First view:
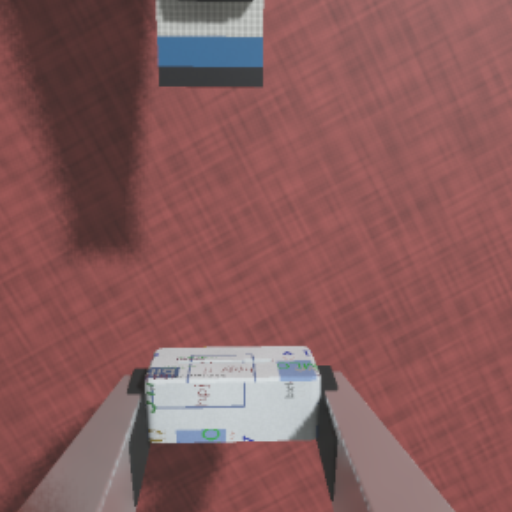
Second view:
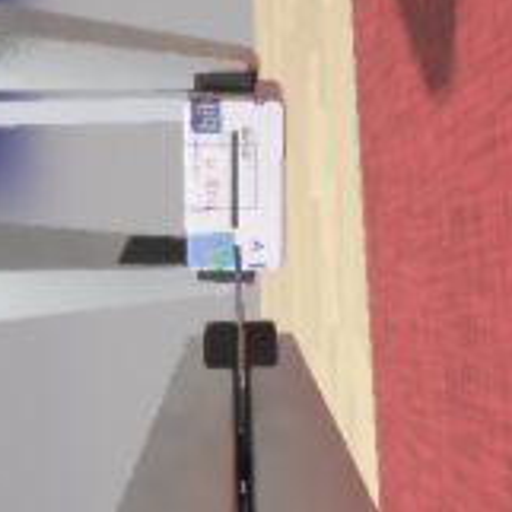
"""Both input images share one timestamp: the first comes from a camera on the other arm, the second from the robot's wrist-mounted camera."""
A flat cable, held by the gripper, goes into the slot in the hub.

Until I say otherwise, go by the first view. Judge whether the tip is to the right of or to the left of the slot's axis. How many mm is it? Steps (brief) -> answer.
Tip at (211, 86), slot at (225, 361)
Gap along the axis ≈ 64.1 mm
Pushed straight in, it lands at (217, 361)
Its miss has a component of 8.6 px left
Scale that way ≈ 4.03 px/mm
Offset = 8.6 / 4.03 = 2.1 mm
=> left, 2.1 mm
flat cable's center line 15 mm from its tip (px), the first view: (210, 11)
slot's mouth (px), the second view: (235, 180)
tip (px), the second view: (239, 307)
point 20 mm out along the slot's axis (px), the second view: (236, 215)
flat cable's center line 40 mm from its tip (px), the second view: (244, 461)
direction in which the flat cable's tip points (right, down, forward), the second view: [-0.04, -0.37, 0.93]
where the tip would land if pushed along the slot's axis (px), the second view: (235, 171)
